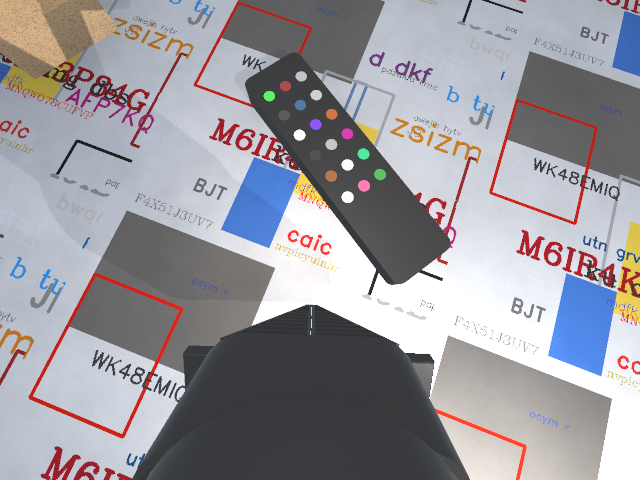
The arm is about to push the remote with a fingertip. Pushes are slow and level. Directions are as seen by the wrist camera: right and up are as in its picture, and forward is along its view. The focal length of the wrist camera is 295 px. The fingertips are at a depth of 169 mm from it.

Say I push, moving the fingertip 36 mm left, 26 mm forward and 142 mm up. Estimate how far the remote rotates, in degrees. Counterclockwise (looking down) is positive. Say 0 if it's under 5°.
-9
